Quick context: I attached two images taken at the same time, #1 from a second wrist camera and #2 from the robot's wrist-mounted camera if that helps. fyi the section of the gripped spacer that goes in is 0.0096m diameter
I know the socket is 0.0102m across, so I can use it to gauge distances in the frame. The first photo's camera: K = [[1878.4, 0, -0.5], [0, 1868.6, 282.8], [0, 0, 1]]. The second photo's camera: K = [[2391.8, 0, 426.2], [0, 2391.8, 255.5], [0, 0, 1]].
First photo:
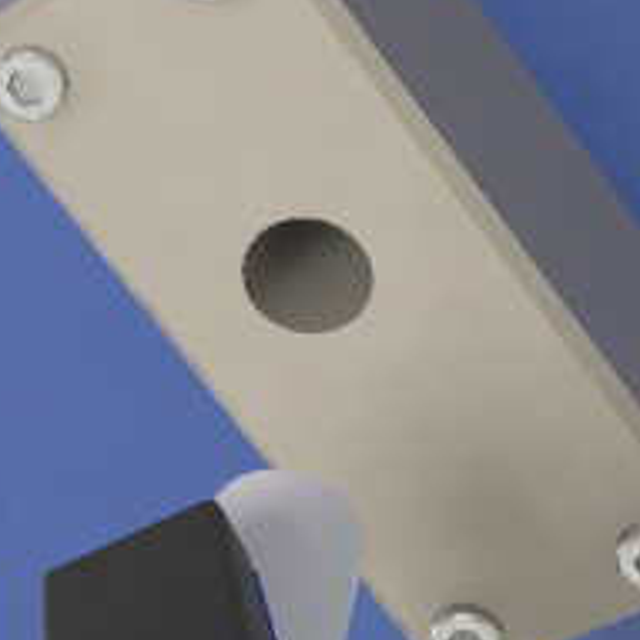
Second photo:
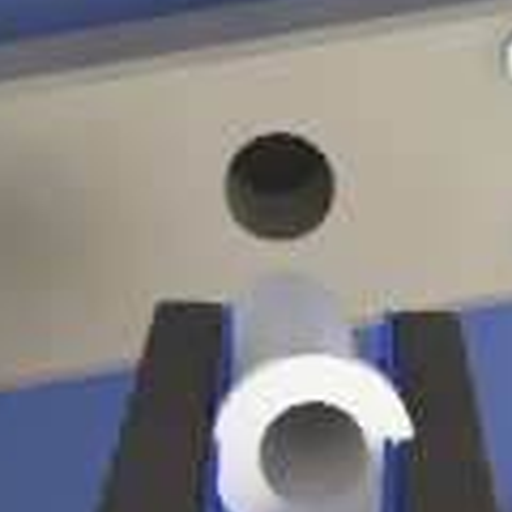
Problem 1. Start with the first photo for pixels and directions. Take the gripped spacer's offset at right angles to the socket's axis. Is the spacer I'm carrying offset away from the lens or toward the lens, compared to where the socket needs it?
It's offset toward the lens.
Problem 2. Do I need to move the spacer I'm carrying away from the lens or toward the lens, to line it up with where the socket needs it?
I need to move it away from the lens.
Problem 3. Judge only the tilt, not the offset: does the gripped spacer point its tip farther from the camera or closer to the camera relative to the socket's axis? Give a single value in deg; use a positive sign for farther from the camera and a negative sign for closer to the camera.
+2.1
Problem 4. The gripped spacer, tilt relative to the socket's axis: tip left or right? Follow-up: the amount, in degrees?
Right, 1.3°
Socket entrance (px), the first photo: (306, 276)
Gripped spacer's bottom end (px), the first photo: (284, 538)
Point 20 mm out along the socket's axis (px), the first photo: (266, 408)
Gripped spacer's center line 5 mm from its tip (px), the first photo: (270, 584)
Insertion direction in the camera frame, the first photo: [0.28, -0.46, 0.84]
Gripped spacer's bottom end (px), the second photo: (284, 331)
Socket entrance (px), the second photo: (279, 187)
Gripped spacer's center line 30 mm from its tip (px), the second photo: (311, 445)
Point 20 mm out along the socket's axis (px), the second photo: (282, 231)
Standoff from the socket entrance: 37.3 mm
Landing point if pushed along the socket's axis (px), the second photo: (278, 233)
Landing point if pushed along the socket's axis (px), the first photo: (357, 259)
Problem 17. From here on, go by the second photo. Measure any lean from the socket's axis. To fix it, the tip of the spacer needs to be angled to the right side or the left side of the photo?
It needs to be angled to the right side.
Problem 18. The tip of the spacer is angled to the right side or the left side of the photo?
It is angled to the left side.
